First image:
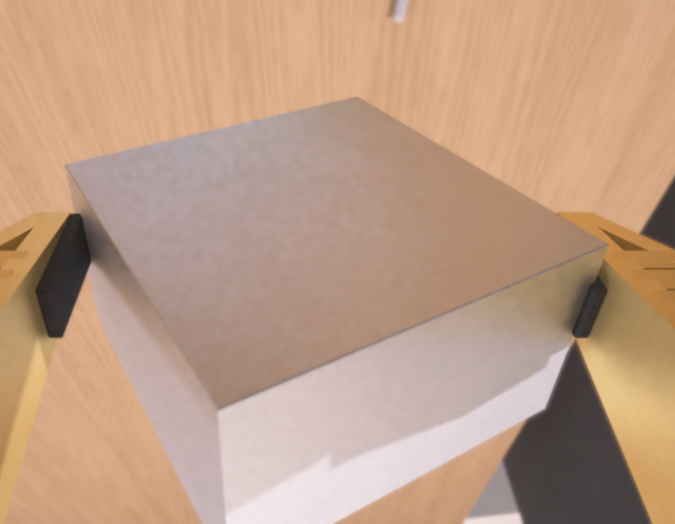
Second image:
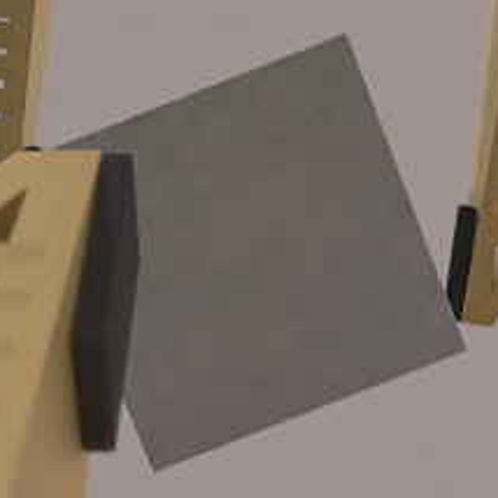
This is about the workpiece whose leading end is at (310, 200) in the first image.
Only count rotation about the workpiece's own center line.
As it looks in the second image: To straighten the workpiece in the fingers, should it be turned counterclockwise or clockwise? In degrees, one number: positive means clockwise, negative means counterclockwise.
29
